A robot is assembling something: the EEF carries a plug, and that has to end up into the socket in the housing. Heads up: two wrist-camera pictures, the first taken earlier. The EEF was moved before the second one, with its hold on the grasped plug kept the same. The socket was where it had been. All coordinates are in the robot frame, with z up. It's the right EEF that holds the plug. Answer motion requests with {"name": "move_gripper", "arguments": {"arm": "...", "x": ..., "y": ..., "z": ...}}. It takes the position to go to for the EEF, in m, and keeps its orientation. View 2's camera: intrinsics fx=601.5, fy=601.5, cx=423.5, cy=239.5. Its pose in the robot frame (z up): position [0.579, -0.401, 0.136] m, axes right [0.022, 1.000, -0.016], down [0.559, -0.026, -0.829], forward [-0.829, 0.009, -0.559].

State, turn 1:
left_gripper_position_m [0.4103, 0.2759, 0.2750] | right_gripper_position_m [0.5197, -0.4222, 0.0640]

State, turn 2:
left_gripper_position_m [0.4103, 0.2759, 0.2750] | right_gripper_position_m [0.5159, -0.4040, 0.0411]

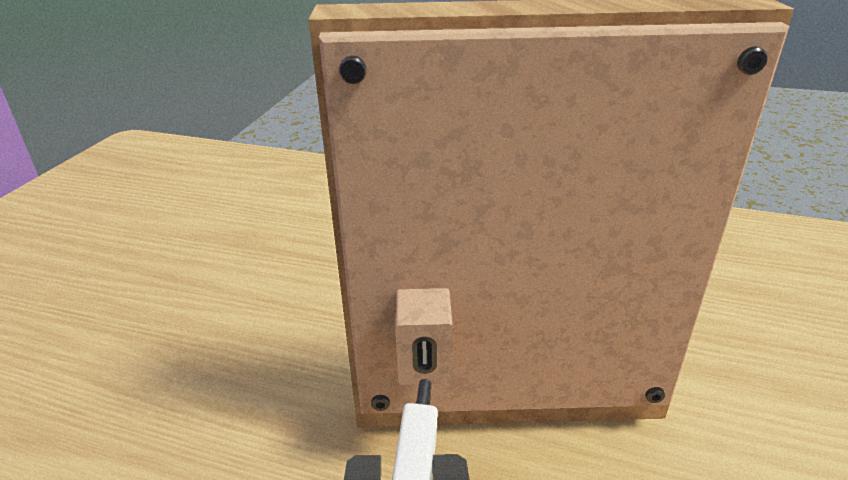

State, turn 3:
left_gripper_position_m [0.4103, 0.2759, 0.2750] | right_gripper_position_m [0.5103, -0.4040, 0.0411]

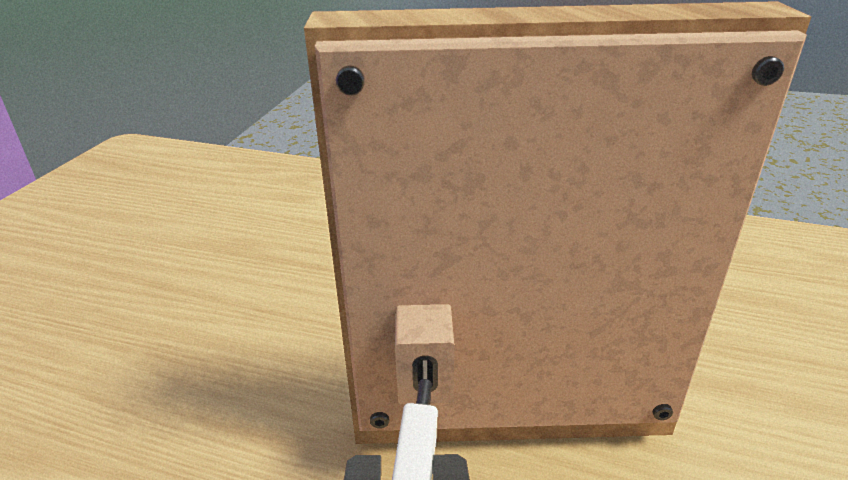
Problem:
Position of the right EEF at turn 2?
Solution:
[0.5159, -0.4040, 0.0411]
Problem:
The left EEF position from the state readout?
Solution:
[0.4103, 0.2759, 0.2750]
